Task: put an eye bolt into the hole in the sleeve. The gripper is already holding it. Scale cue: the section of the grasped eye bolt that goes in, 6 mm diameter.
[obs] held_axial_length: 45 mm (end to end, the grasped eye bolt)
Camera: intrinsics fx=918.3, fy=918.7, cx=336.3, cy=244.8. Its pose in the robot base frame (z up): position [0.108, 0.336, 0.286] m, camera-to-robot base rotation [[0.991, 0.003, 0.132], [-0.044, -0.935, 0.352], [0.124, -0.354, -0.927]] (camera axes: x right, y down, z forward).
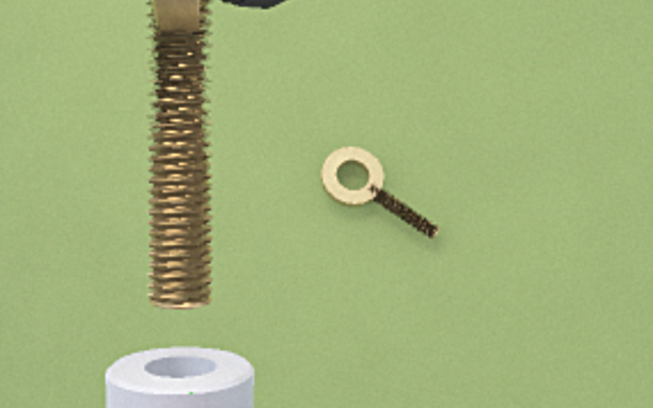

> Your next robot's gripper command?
It's lined up and straight, so slide it straight in.

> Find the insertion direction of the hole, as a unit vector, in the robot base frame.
[0.00, -0.86, -0.51]

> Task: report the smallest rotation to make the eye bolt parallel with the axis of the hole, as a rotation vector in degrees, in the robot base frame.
[0, 0, 0]

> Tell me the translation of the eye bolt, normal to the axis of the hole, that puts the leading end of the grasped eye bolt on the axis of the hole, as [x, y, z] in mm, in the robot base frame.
[0.0, 0.0, 0.0]

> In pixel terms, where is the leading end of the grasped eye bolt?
(180, 302)

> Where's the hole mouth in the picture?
(180, 366)

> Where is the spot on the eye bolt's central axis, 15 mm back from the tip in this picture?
(180, 139)

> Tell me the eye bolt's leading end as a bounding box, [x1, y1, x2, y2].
[148, 295, 212, 309]

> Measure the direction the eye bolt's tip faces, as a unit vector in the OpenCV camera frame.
[-0.03, 0.99, 0.17]

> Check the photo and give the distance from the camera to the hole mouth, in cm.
8.8 cm

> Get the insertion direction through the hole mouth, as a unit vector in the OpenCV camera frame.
[-0.03, 0.99, 0.17]

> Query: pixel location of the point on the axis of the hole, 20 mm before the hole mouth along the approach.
(180, 151)

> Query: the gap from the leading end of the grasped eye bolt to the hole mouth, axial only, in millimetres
6 mm

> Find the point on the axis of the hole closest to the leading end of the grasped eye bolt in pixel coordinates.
(180, 302)

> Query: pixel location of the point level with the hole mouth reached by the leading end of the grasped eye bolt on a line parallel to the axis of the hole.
(180, 366)
